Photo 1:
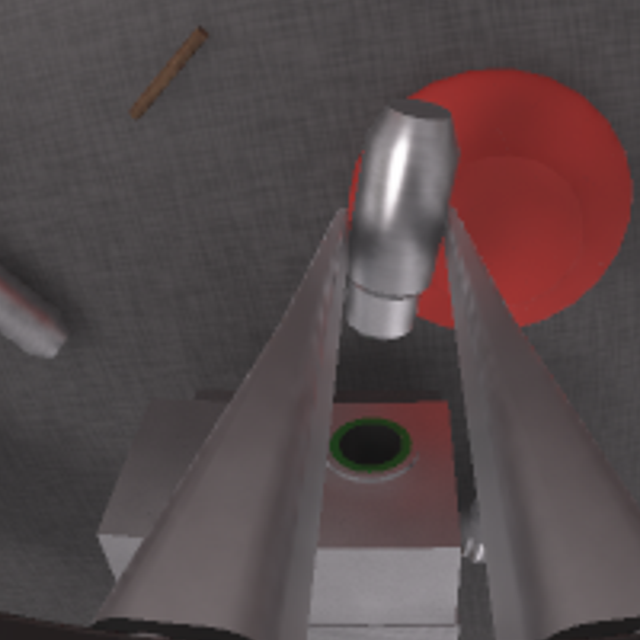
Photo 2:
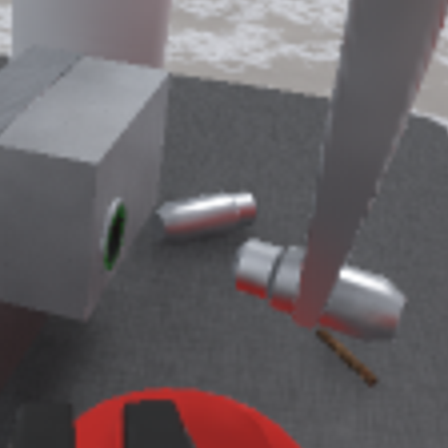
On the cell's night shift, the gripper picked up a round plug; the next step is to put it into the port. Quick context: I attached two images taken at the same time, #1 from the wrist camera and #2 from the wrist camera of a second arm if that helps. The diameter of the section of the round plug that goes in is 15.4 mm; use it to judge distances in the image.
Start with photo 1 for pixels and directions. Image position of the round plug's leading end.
(377, 325)
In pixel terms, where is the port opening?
(370, 444)
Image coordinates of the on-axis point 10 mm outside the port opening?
(369, 414)
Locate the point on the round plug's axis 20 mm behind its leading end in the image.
(393, 245)
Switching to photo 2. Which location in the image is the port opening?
(115, 237)
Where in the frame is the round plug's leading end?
(238, 261)
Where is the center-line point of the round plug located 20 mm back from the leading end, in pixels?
(302, 284)
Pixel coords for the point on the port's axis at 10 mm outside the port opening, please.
(147, 244)
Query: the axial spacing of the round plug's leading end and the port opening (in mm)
38.0
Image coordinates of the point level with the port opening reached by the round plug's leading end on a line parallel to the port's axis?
(113, 233)
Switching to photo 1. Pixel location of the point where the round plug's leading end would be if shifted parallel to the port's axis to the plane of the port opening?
(381, 452)
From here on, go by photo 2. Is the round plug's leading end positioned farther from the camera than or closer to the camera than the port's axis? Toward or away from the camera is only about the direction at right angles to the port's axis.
Closer
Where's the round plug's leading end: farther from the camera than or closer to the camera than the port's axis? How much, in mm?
3.9 mm closer
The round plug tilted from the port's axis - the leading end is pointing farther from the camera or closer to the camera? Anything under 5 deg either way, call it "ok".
Farther
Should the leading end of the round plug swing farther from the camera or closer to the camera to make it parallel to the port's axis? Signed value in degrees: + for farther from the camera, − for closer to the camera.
-9
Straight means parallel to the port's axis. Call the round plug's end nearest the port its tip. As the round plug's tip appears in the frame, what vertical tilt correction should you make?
Tip tilted down
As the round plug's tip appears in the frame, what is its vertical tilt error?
Tip tilted up
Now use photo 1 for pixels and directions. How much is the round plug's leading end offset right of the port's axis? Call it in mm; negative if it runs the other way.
2.6
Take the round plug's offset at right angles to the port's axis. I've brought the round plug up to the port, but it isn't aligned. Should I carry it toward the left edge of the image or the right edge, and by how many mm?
The left edge, 2.6 mm
